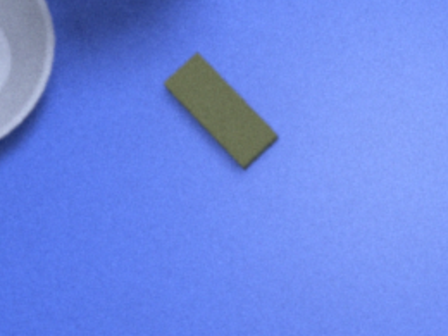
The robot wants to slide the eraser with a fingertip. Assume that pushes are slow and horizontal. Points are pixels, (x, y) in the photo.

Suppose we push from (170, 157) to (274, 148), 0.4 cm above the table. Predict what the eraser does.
It slides, and turns counterclockwise by about 35° (seen from above).
